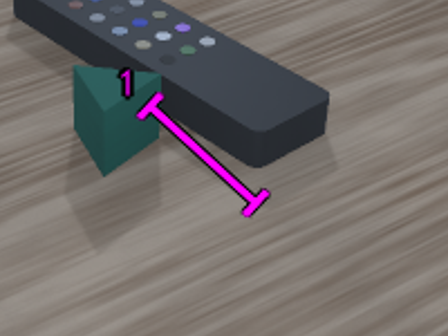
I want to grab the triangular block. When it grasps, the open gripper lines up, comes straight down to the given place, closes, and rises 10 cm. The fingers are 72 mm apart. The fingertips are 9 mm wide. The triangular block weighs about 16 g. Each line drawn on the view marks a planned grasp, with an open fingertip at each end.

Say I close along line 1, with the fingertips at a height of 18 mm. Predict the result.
A finger hits the triangular block on the way in.
